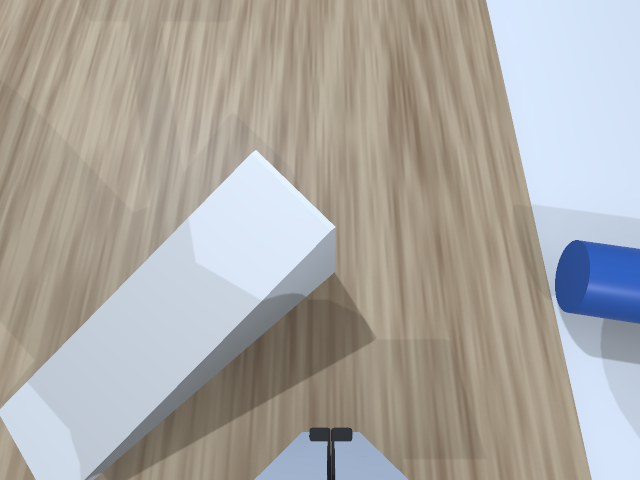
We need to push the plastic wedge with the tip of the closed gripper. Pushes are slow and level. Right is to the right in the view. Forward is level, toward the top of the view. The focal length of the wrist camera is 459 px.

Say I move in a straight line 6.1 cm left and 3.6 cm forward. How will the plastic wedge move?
It slides, and turns clockwise by about 30° (seen from above).

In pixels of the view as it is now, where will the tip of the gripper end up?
(155, 331)

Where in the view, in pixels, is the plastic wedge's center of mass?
(207, 296)

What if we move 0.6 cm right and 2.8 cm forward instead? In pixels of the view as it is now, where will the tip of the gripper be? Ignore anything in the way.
(348, 352)
